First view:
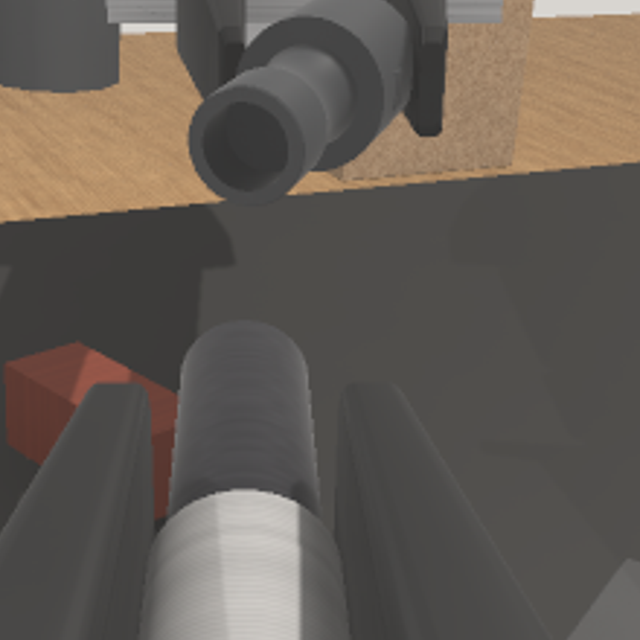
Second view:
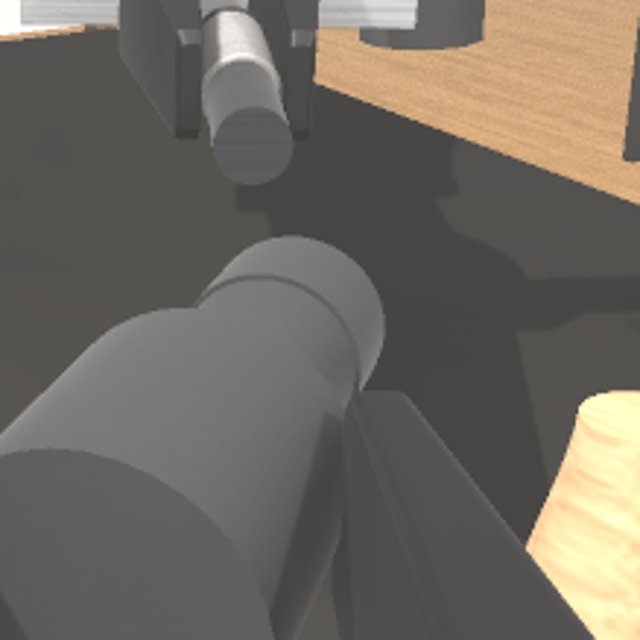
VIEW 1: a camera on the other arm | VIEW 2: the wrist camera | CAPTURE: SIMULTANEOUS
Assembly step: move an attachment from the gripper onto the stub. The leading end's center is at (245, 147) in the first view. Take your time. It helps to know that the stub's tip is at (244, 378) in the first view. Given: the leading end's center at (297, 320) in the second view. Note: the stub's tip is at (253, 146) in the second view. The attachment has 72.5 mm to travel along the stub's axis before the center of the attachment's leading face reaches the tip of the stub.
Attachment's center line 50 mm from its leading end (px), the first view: (339, 70)
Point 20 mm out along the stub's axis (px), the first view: (244, 299)
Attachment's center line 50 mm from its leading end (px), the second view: (119, 577)
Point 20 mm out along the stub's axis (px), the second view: (262, 185)
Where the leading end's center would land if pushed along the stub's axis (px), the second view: (252, 133)
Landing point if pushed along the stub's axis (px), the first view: (245, 359)
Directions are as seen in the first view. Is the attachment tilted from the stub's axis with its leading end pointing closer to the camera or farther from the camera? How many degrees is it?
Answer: 0°
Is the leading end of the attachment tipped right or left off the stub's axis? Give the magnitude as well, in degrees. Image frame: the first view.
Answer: Left, 19°
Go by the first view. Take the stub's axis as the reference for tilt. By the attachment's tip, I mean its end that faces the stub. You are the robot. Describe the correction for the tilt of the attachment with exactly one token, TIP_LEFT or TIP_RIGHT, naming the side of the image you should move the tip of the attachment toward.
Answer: TIP_RIGHT
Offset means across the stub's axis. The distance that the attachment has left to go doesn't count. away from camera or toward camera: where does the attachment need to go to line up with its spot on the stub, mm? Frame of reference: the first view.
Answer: away from camera, 1.9 mm
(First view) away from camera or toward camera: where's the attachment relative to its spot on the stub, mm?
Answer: toward camera, 1.9 mm
